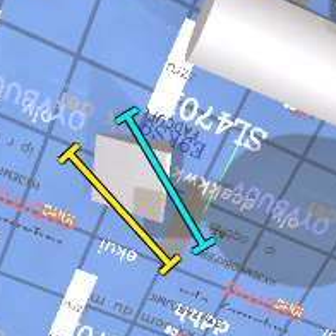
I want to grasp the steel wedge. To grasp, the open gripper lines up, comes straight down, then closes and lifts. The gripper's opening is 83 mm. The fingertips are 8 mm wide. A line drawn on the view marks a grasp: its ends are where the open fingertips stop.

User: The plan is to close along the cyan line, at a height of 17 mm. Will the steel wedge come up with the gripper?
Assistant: No.
